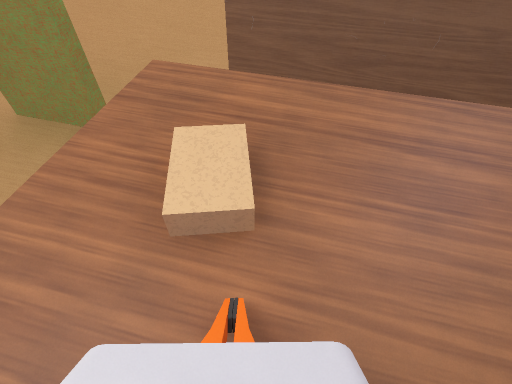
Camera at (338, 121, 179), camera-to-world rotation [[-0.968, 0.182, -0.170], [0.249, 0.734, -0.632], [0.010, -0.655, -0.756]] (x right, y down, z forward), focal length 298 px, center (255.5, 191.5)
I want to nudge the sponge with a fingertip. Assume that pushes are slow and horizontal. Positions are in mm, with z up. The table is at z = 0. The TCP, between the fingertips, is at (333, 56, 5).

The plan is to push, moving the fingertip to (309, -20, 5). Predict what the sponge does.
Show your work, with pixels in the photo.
The push goes from (234, 304) to (244, 198).
In the photo, it goes mostly up.
The center of mass is at (211, 174). Projected to the push's height, it's at (212, 181).
The push's line passes right of the center of mass.
Pushing up, right of the center of mass, turns it counterclockwise.
Answer: It slides, and turns counterclockwise by about 15° (seen from above).
